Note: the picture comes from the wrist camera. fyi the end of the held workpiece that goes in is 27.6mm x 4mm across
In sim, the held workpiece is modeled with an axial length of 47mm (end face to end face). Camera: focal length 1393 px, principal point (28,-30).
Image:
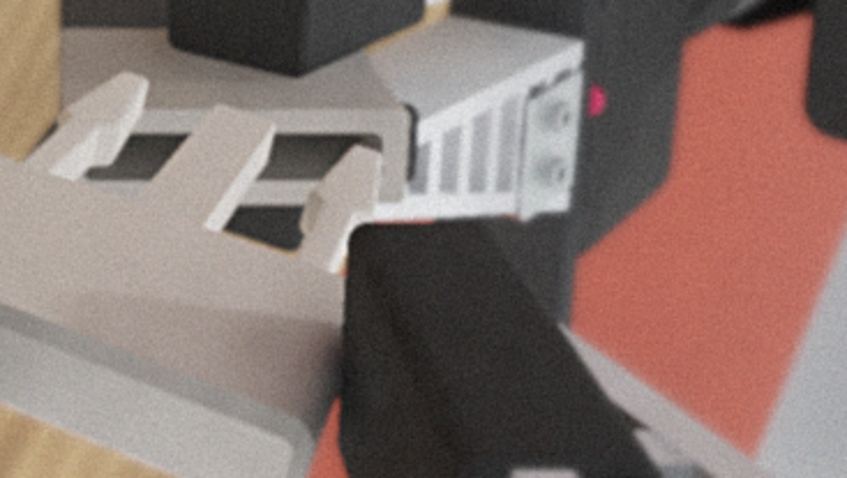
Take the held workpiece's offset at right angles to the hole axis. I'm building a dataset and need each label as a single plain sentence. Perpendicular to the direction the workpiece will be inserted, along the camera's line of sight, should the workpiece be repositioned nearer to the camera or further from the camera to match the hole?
It should be repositioned further from the camera.

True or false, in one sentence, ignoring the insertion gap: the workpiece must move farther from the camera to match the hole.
True, it must move farther from the camera.

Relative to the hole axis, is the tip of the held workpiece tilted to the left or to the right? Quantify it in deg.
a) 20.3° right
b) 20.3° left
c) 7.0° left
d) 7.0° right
a

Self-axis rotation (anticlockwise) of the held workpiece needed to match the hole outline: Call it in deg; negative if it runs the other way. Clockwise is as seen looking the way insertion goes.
11.2

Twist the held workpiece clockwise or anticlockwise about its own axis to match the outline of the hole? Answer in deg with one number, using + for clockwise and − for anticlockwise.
-11.2

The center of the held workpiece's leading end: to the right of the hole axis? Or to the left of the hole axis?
Right

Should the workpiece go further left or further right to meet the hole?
left

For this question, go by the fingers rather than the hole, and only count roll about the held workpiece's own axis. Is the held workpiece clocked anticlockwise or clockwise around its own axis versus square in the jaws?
Clockwise
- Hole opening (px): (232,157)
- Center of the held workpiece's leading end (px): (243,130)
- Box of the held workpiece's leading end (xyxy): [113, 70, 383, 194]
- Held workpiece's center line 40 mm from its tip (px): (90,333)
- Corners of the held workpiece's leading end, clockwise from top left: (121,70), (383,154), (372,194), (113,109)
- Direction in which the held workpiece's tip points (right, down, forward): [0.39, -0.23, 0.89]
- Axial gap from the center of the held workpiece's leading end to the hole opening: 4.7 mm
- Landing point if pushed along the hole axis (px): (237,113)
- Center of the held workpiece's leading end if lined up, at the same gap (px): (238,176)
